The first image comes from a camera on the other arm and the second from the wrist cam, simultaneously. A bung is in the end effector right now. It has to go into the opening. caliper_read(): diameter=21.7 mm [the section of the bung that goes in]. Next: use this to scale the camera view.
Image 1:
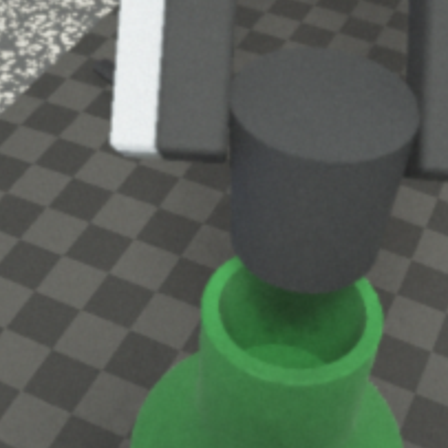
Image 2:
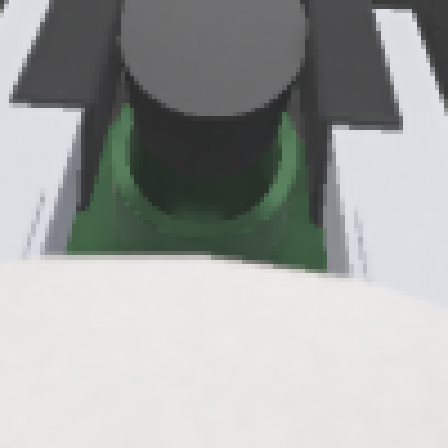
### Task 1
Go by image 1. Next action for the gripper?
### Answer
It's lined up and straight, so slide it straight in.
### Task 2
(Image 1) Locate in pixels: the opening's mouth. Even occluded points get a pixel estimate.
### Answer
[293, 308]
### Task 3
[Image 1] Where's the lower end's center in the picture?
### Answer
[305, 236]
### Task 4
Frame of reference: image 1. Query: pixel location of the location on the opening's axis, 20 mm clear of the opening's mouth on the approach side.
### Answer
[308, 212]
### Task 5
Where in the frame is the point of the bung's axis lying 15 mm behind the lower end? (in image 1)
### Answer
[317, 152]
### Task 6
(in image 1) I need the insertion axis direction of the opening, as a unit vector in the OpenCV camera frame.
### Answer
[0.00, 0.63, 0.78]
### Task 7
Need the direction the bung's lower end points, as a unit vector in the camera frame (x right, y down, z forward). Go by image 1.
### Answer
[0.00, 0.63, 0.78]
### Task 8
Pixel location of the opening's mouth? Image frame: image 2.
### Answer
[204, 150]
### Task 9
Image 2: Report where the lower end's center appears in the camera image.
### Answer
[207, 106]
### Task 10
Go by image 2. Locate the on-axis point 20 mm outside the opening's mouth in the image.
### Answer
[208, 94]
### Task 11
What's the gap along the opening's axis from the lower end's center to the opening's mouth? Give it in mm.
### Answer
16 mm
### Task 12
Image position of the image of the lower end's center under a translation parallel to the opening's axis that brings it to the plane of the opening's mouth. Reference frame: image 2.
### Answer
[204, 148]
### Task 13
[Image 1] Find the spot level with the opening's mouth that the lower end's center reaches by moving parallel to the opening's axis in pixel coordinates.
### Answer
[293, 309]
